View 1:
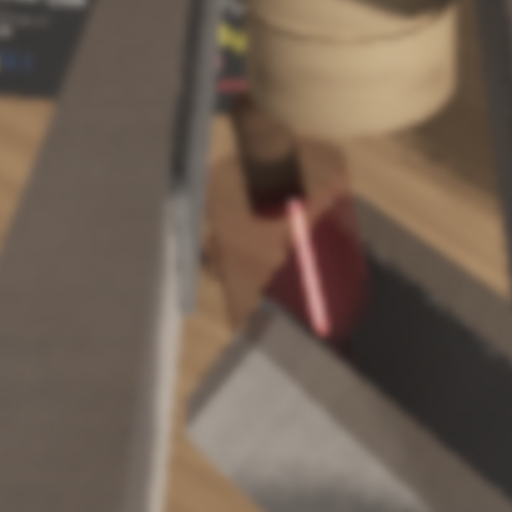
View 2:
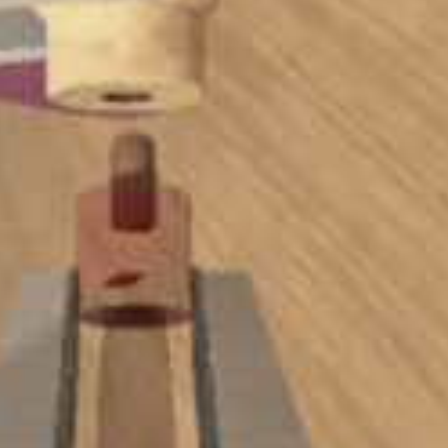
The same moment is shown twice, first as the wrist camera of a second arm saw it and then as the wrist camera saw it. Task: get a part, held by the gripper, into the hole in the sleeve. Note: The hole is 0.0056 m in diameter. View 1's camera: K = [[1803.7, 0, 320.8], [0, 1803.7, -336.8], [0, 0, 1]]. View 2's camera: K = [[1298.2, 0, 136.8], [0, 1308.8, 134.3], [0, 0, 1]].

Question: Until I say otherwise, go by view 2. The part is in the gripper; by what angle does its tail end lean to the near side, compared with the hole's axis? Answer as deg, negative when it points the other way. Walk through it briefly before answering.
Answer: If it were straight, the part would be seen about 80° from end-on
It's seen about 70° from end-on
Its tail end leans 80 - 70 = 10° to the near side, so its tip points to the far side
So: 10

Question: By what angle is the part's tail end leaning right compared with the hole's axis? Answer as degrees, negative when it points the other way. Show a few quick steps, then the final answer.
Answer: Tip at (133, 139)
30 mm back along its center line: (136, 423)
If it were straight, that would be at (136, 426)
The difference has a component of 0.8 px left
At about 9.81 px/mm, that's 0.8 / 9.81 = 0.1 mm
Its tail end leans asin(0.1 / 30) = 0° that way
So: 0

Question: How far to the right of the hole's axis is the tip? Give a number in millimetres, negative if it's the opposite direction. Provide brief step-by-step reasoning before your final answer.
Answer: Tip at (133, 139), hole at (126, 97)
Gap along the axis ≈ 2.9 mm
Pushed straight in, it lands at (132, 112)
Its miss has a component of 5.7 px right
Scale that way ≈ 9.52 px/mm
Offset = 5.7 / 9.52 = 0.6 mm
So: 0.6

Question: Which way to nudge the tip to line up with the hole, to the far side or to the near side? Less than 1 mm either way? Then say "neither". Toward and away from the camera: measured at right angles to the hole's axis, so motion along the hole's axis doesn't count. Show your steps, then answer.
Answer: View 2: tip at (133, 139), hole at (126, 97)
View 1: tip at (255, 96), hole at (349, 83)
Let g be the gap along the axis, d the offset away from view 2's camera, and s the offset to the right in view 2
s ≈ 0.6 mm
In view 2 it looks 4.5 mm out along the axis: 0.98 g + 0.2 d = 4.5
In view 1 it looks -7.6 mm across the axis (right is positive): -0.94 d + 0.35 s = -7.6
Solving: g = 2.9 mm, d = 8.3 mm
So: Near side

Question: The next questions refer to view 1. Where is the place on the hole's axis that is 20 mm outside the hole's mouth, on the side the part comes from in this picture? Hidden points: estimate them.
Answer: (353, 305)

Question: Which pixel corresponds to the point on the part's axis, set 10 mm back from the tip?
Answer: (279, 208)

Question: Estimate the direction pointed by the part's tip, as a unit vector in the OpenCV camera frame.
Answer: [-0.19, -0.96, -0.19]

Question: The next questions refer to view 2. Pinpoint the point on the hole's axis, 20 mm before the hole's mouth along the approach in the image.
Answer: (129, 296)

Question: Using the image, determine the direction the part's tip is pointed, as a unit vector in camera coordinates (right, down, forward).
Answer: [-0.01, -0.94, 0.35]

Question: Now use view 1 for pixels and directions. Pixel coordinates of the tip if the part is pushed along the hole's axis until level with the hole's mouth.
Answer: (254, 64)

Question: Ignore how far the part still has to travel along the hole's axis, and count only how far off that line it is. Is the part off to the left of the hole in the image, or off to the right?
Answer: It's off to the left.
